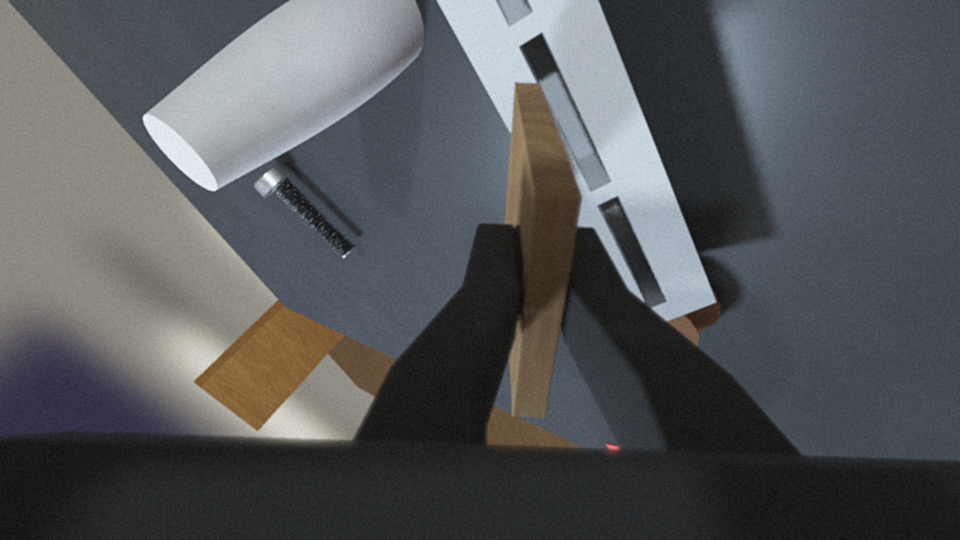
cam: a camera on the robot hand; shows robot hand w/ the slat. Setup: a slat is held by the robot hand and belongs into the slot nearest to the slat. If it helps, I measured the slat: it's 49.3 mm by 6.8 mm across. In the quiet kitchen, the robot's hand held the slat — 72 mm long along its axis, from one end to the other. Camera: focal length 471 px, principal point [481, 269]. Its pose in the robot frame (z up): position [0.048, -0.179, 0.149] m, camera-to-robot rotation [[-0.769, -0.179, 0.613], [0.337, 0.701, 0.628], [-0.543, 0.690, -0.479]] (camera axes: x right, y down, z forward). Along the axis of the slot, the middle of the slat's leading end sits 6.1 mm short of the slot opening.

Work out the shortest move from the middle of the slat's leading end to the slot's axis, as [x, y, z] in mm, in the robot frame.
[-13.5, -7.4, -11.4]
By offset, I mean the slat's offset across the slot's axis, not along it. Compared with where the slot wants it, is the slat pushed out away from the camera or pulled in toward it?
Pushed out
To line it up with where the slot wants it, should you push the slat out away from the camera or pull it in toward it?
Pull in
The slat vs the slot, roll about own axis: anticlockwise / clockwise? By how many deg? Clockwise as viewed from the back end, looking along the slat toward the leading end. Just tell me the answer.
32 deg clockwise
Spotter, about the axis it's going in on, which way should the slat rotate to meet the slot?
Counterclockwise
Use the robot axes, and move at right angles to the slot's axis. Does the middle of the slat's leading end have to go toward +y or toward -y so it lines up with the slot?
-y
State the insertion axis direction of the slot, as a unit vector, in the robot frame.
[0.59, 0.14, -0.79]
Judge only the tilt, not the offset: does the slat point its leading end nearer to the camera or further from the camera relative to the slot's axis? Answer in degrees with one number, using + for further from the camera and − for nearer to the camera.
0
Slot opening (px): [568, 119]
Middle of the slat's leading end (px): [520, 168]
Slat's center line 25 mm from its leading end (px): [525, 205]
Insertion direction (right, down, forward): [0.02, -0.56, 0.83]
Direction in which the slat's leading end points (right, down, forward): [0.02, -0.56, 0.83]
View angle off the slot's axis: 18 deg
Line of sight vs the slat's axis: 22 deg
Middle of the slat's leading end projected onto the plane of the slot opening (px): [519, 160]
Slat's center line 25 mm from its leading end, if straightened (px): [524, 205]
